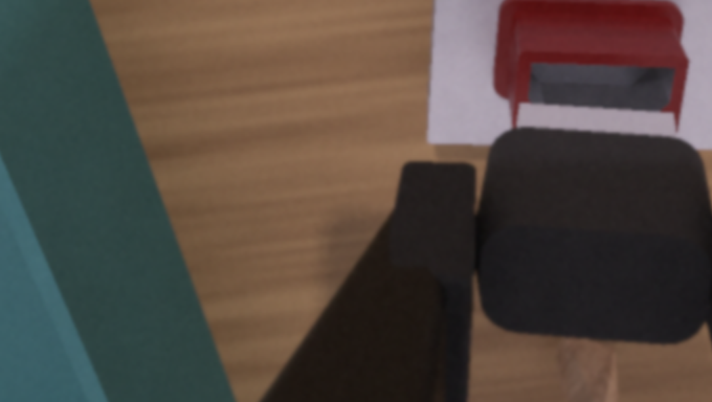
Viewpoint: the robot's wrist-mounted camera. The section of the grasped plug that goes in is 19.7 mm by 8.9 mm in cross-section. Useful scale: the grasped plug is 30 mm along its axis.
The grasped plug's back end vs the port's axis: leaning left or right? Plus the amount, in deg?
Left, 7 degrees
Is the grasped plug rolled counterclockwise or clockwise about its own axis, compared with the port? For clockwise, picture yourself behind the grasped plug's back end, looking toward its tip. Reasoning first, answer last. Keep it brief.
Across its tip, its midline runs from [518, 133] to [670, 143]
Matched to the port, that would run from [519, 129] to [669, 146]
So it's rolled about 3° counterclockwise
Final answer: Counterclockwise
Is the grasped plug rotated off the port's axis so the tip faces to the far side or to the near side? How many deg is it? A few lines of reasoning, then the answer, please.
Tip at [594, 138]
30 mm back along its center line: [593, 284]
If it were straight, that would be at [638, 307]
The difference has a component of 29.2 px to the near side
At about 7.54 px/mm, that's 29.2 / 7.54 = 3.9 mm
Its back end leans asin(3.9 / 30) = 7° that way, so its tip points to the far side
Final answer: Far side, 7 degrees
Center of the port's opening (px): [600, 94]
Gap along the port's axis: 10.3 mm
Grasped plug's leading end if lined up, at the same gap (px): [612, 137]
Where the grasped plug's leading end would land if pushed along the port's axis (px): [583, 95]
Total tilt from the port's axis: 10 degrees
